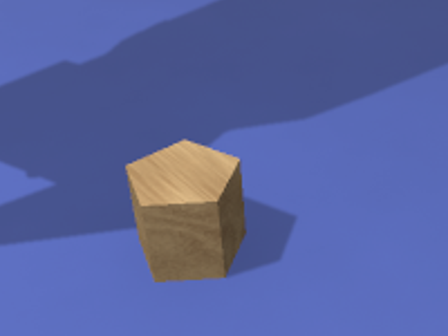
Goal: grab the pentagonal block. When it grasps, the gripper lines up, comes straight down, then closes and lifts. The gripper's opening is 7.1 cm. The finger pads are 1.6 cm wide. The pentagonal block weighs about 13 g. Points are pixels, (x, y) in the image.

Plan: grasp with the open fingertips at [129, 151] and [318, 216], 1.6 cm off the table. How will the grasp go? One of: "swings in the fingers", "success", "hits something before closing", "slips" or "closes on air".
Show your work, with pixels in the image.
Way in: clear.
The fingers overlap it by 1.2 cm from their tips.
Width at the pads: 2.5 cm
Once gripped, the pads press on it about 20° from head-on.
Weight: about 13 g
Center of mass: [187, 211], 1.2 cm horizontally from the middle of where it's gripped
The pads can hold that.
Answer: success
